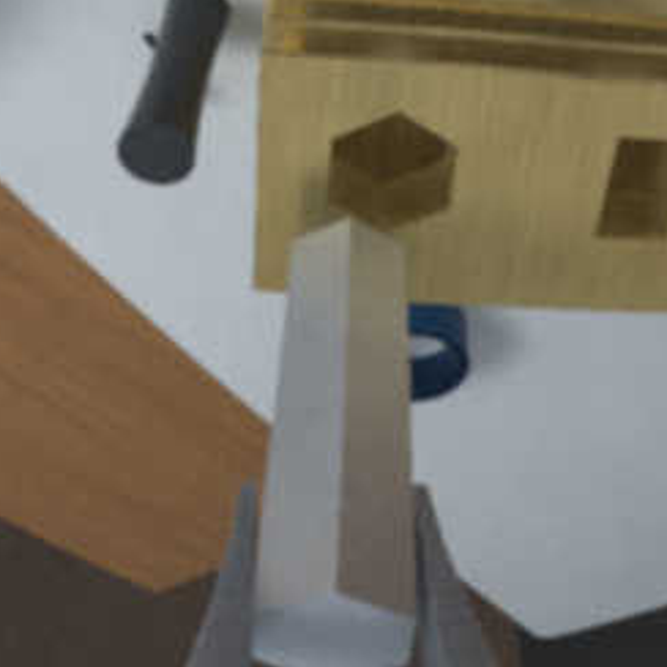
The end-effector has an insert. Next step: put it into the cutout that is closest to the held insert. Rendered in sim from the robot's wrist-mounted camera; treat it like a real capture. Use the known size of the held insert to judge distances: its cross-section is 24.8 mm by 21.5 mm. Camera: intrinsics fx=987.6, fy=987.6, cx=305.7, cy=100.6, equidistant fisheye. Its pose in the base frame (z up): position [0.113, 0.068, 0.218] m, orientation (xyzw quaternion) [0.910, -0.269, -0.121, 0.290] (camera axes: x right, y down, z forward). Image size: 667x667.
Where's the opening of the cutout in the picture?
(392, 174)
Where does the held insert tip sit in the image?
(347, 269)
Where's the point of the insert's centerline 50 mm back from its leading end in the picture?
(339, 461)
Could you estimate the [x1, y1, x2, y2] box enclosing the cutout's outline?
[327, 114, 458, 230]
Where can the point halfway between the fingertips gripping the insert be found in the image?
(333, 494)
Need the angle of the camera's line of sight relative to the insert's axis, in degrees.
37.7°
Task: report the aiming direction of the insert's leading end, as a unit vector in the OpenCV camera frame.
[0.06, -0.47, 0.88]
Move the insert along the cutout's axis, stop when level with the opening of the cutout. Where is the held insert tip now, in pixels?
(348, 236)
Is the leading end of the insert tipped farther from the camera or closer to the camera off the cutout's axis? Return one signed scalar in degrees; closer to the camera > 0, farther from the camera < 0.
-0.8
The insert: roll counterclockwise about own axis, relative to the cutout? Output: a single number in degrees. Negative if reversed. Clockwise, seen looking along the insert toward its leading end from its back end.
1.5
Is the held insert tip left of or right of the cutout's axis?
Left
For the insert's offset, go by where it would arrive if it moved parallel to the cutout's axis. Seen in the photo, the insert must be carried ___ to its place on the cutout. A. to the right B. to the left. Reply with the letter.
A
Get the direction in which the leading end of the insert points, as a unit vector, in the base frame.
[-0.09, -0.12, -0.99]
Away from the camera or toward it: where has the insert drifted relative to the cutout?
Away from it
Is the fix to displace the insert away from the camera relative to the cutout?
No
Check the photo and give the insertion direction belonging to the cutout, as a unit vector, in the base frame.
[-0.08, -0.11, -0.99]
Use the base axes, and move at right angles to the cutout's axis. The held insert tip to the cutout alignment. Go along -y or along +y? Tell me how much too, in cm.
+y, 0.81 cm
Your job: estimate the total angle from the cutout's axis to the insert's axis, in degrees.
0.8°
